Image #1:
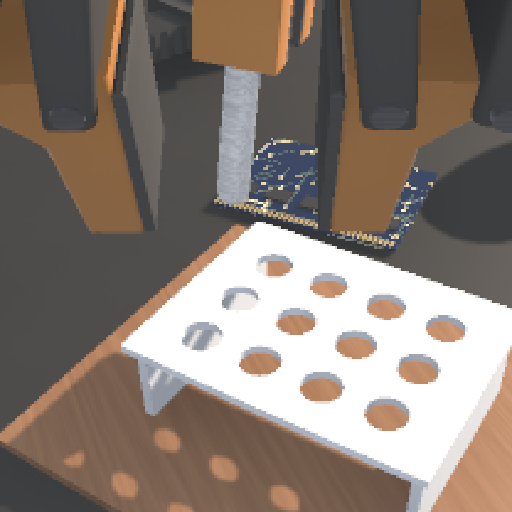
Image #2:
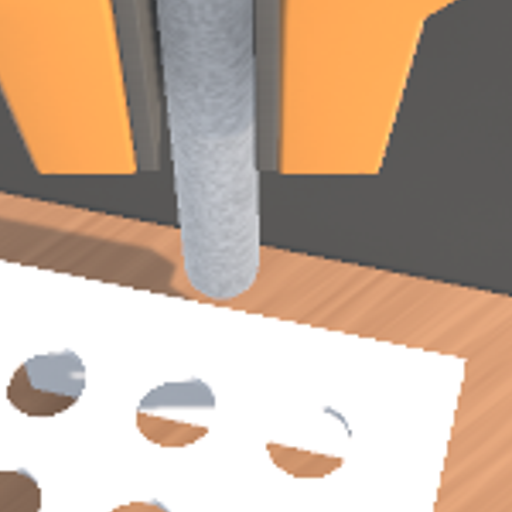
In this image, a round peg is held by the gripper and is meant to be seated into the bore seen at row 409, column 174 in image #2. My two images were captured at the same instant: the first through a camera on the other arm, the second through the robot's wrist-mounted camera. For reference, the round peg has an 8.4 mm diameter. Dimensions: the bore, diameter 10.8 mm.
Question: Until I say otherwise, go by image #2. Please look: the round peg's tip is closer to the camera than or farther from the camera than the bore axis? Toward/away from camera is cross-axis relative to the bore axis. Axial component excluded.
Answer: farther

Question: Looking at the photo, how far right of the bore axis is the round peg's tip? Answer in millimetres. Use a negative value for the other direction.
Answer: 8.1

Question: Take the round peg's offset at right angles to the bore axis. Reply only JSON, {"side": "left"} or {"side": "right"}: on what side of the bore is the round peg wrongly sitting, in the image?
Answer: {"side": "right"}

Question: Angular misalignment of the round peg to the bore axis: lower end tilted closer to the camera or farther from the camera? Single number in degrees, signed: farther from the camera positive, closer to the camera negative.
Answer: 6

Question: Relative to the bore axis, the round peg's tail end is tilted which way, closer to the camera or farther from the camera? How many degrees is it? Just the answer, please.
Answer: 6 degrees closer

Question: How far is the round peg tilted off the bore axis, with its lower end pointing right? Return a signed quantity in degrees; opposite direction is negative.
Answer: -1
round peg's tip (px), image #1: (231, 202)
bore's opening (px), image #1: (239, 299)
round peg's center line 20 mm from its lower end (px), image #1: (237, 134)
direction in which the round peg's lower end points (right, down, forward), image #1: [-0.08, 0.80, 0.60]
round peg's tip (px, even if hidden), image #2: (222, 277)
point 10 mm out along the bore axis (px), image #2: (167, 371)
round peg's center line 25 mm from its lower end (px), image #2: (216, 166)
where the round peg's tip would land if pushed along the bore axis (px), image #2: (234, 381)
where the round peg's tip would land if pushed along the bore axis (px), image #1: (235, 279)

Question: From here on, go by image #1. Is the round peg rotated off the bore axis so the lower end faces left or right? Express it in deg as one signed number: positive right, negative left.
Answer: -6
